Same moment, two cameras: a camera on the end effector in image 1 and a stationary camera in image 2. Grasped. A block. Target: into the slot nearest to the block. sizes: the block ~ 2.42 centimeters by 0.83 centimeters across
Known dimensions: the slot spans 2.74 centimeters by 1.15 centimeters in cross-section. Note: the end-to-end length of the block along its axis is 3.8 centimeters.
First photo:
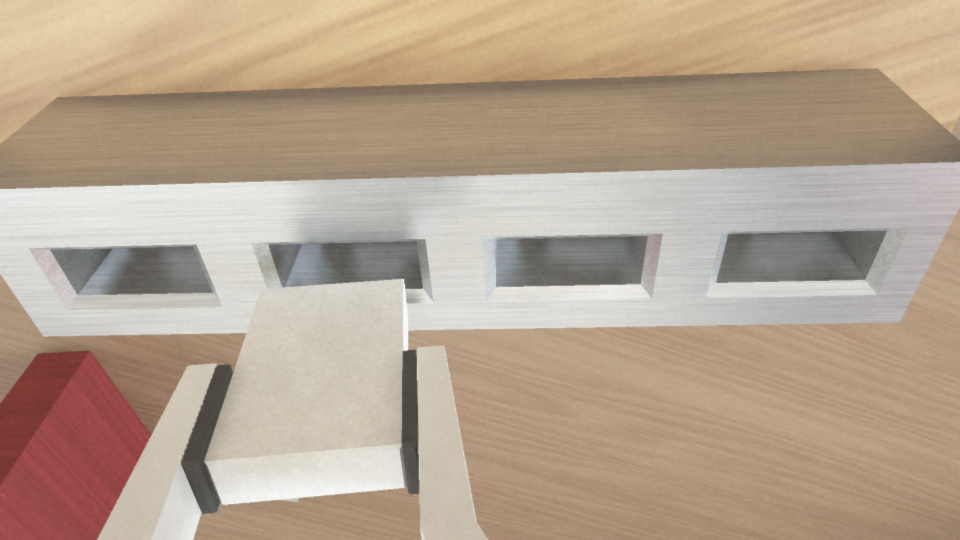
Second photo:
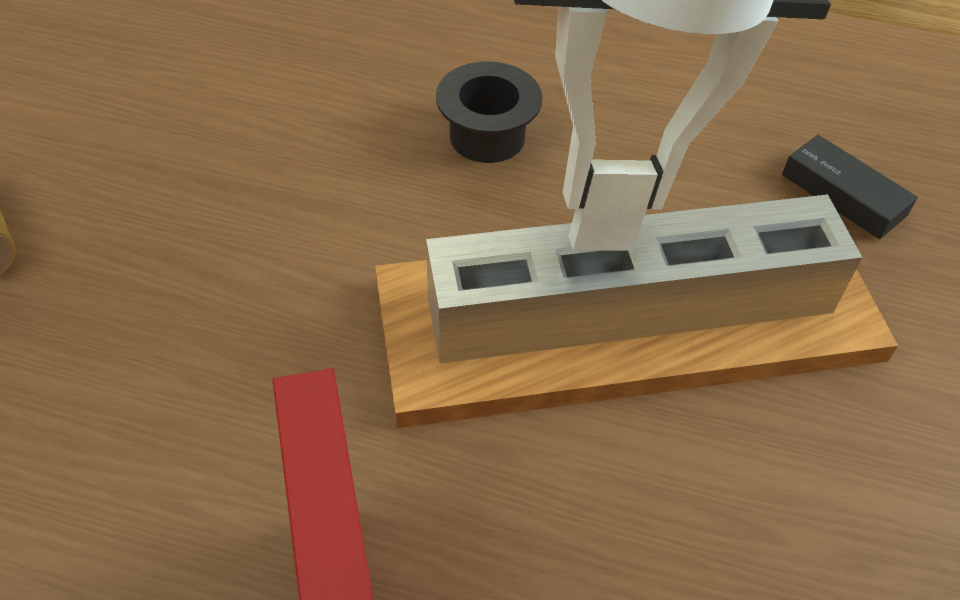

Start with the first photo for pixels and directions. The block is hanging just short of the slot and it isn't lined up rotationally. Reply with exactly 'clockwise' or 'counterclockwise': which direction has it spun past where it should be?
clockwise
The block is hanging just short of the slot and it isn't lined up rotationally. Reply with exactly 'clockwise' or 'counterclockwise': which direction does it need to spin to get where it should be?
counterclockwise
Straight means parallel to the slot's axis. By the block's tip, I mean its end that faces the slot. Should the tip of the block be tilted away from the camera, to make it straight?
No
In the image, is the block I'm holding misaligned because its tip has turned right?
No
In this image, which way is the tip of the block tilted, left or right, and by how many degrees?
Left, 4 degrees
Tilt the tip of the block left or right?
Right
